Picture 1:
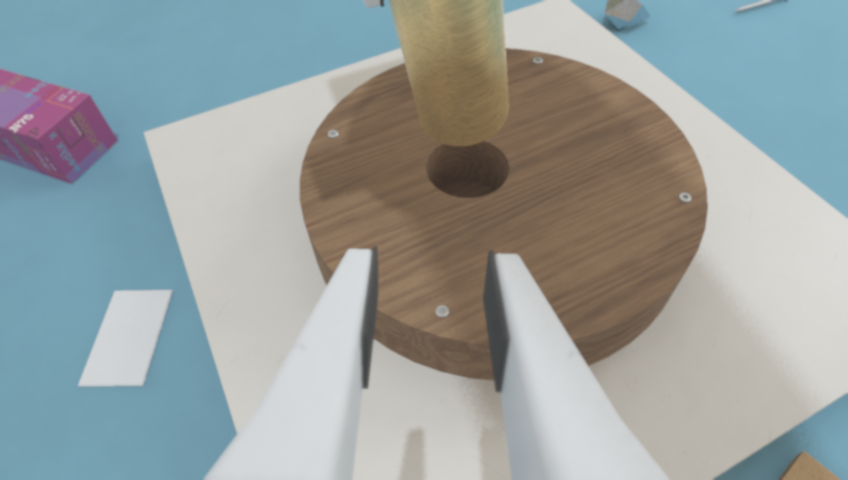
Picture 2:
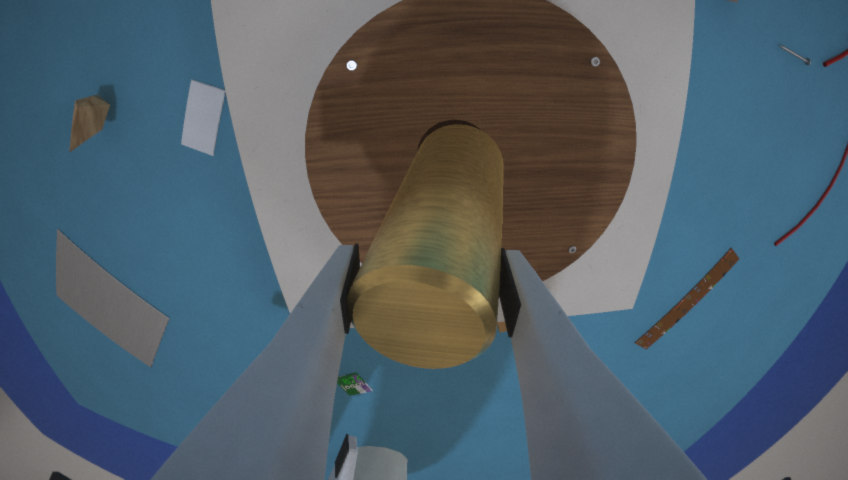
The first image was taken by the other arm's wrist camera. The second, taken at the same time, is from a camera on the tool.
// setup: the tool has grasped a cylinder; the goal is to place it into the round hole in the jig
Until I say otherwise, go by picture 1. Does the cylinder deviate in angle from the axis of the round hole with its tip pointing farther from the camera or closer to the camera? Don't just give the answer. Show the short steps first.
If it were straight, the cylinder would be seen about 50° from end-on
It's seen about 41° from end-on
Its back end leans 50 - 41 = 9° closer to the camera, so its tip points farther from the camera
Answer: farther
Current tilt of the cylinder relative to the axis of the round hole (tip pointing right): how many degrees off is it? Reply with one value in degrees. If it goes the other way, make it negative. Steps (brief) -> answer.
Tip at (464, 114)
30 mm back along its center line: (453, 47)
If it were straight, that would be at (466, 35)
The difference has a component of 12.9 px left
At about 3.36 px/mm, that's 12.9 / 3.36 = 3.8 mm
Its back end leans asin(3.8 / 30) = 7° that way, so its tip points right
Answer: 7
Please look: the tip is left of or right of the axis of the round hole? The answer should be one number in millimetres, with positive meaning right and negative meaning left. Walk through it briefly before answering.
Tip at (464, 114), round hole at (467, 166)
Gap along the axis ≈ 21.0 mm
Pushed straight in, it lands at (462, 158)
Its miss has a component of 5.0 px left
Scale that way ≈ 2.72 px/mm
Offset = 5.0 / 2.72 = 1.8 mm
Answer: -1.8
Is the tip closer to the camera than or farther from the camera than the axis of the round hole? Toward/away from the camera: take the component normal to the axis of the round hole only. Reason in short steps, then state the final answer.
Picture 1: tip at (464, 114), round hole at (467, 166)
Picture 2: tip at (460, 163), round hole at (454, 155)
Let g be the gap along the axis, d the offset away from picture 1's camera, and s the offset to the right in picture 1
s ≈ -1.8 mm
In picture 1 it looks 17.9 mm out along the axis: 0.7 g + 0.71 d = 17.9
In picture 2 it looks 3.0 mm out along the axis: 0.35 g - 0.71 d + 0.62 s = 3.0
Solving: g = 21.0 mm, d = 4.5 mm
Answer: farther
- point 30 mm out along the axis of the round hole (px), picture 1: (470, 101)
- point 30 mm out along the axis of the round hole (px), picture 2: (460, 186)
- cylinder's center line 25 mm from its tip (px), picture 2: (451, 199)
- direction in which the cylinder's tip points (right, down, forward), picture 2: [0.19, -0.60, 0.78]
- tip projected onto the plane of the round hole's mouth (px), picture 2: (455, 144)
